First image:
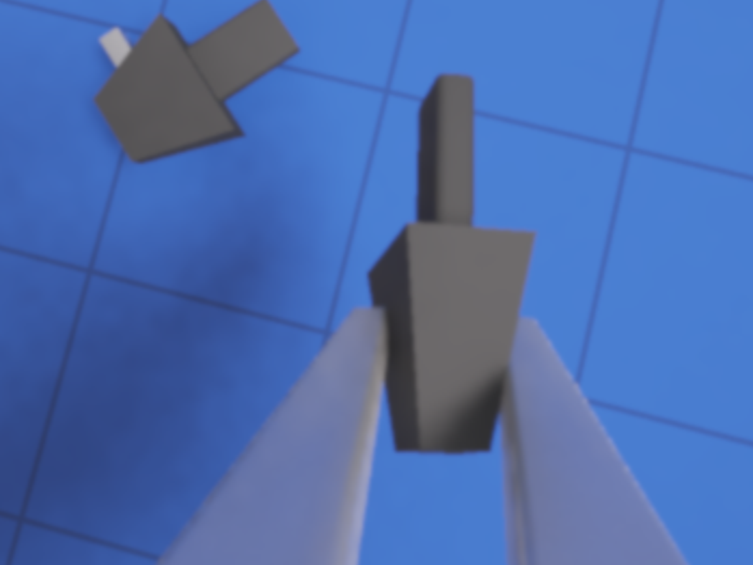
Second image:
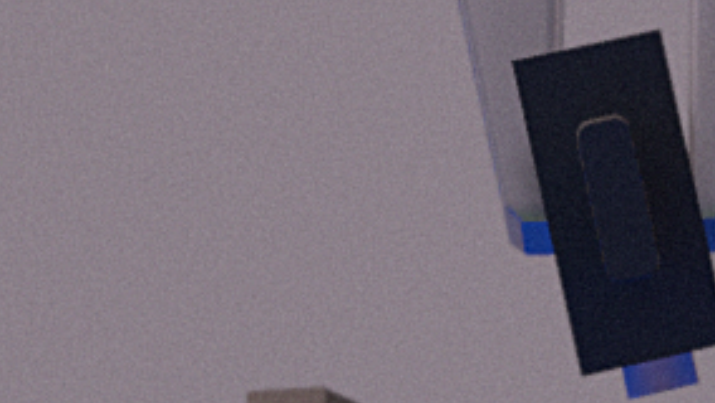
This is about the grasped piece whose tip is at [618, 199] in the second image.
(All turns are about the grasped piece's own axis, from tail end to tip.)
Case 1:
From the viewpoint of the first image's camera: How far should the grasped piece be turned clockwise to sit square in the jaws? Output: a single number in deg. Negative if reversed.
-11.8
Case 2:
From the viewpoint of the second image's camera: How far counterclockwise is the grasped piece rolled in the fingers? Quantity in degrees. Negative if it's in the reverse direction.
11.8
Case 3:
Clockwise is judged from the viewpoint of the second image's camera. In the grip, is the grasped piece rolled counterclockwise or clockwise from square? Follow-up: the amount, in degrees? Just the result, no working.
counterclockwise, 11.8°
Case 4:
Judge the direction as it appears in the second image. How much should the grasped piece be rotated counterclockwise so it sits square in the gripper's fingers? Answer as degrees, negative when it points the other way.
-11.8
